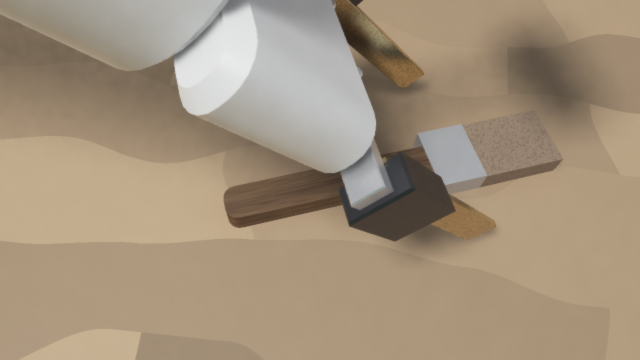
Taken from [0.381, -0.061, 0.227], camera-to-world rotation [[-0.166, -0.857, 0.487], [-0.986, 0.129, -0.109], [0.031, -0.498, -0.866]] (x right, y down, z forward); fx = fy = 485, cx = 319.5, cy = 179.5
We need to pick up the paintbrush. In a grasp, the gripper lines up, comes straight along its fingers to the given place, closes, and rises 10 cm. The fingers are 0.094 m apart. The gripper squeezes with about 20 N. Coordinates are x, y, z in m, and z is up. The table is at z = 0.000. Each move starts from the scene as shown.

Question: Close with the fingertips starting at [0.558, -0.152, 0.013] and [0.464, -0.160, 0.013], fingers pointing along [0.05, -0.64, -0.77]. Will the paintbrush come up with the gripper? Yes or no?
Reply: Yes

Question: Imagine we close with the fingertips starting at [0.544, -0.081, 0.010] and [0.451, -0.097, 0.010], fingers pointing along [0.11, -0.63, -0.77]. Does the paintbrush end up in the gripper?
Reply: Yes

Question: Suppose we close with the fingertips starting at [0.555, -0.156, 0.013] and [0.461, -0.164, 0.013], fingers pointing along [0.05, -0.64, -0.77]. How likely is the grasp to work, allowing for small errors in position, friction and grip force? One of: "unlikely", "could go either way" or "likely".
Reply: likely

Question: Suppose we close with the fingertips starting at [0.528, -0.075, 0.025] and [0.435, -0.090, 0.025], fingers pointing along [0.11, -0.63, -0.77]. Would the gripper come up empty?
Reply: Yes.
